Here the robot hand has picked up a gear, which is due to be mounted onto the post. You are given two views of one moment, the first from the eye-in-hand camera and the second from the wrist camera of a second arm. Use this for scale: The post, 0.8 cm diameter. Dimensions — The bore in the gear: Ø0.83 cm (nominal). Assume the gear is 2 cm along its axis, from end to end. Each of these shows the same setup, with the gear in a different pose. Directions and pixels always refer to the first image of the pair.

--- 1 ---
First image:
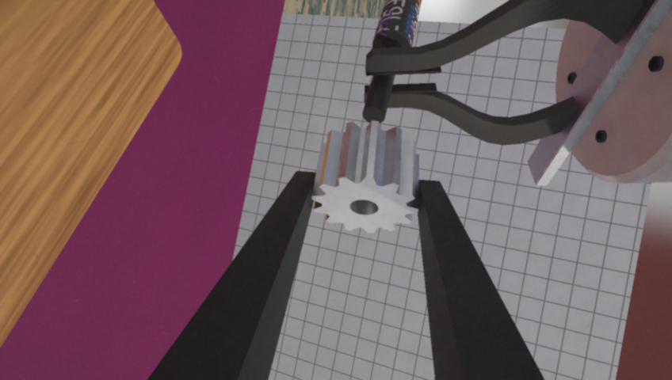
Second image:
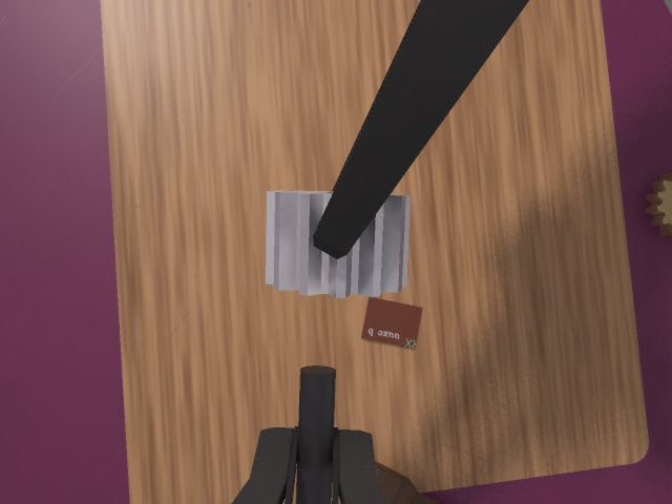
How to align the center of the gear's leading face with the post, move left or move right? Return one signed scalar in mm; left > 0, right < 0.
2
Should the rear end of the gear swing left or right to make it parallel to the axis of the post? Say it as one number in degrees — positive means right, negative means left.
-6.6
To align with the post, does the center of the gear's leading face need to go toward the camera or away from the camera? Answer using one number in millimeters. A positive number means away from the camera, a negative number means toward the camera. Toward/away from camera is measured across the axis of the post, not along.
3
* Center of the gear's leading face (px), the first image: [369, 154]
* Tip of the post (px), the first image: [373, 115]

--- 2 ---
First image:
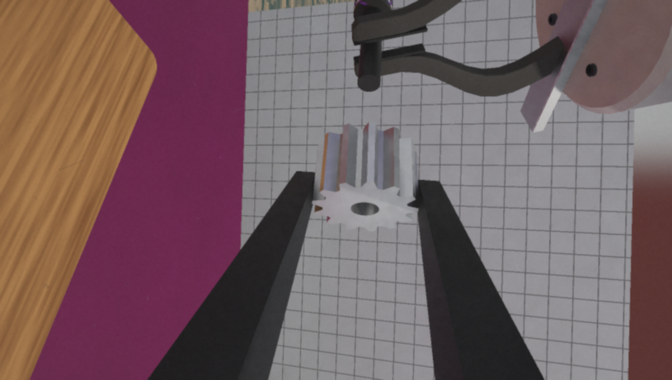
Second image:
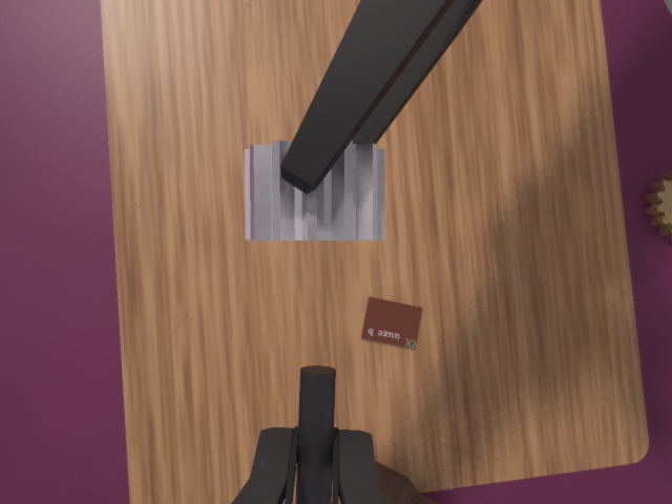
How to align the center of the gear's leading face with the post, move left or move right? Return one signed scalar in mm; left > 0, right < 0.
1
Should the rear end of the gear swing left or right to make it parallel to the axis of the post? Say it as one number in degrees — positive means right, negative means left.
-1.1
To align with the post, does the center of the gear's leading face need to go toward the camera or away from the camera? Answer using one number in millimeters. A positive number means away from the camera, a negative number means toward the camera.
-2
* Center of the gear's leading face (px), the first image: [366, 153]
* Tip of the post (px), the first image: [368, 83]

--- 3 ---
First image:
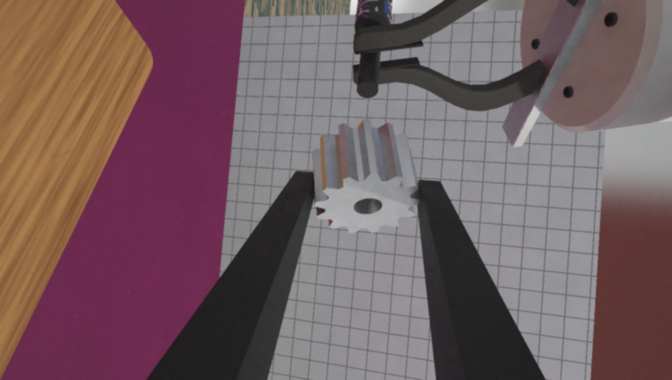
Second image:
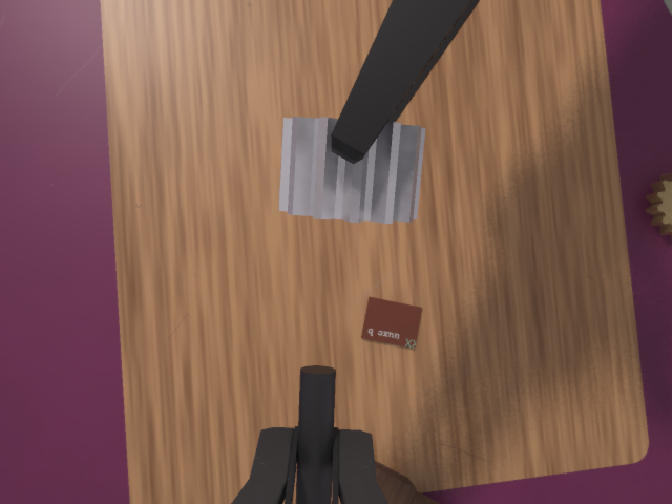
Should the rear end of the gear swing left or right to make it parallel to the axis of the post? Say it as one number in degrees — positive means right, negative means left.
-9.2
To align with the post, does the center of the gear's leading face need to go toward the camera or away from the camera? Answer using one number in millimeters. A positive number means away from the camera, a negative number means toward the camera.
5
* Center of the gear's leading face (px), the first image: [361, 154]
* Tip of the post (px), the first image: [367, 90]

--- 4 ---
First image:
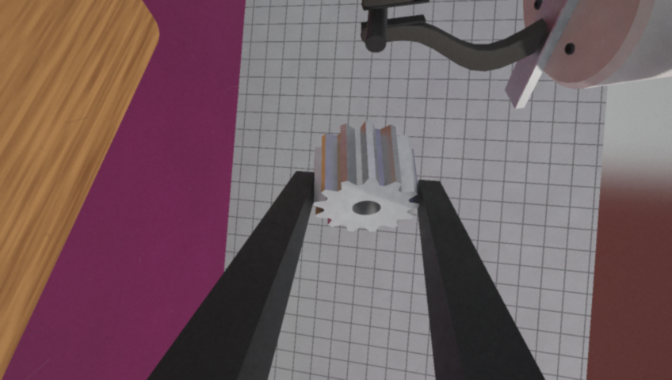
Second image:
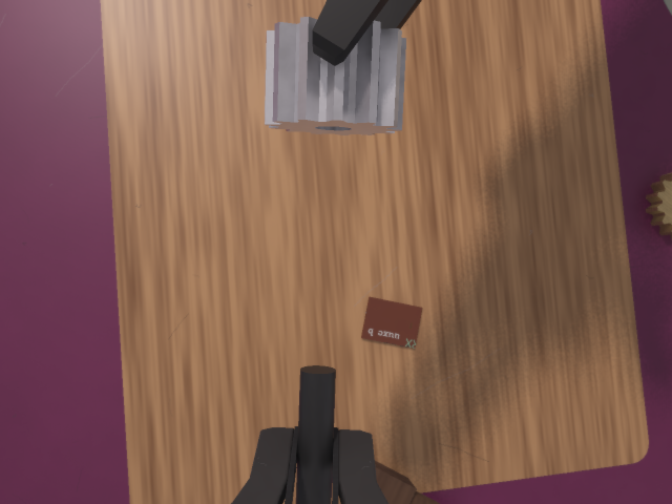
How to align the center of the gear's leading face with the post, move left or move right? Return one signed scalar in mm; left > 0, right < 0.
-1
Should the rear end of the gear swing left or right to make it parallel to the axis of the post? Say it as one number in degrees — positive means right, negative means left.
-5.8
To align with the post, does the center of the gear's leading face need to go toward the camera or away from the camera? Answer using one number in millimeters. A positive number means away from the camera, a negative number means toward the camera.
1
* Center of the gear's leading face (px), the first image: [363, 153]
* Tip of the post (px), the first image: [375, 44]
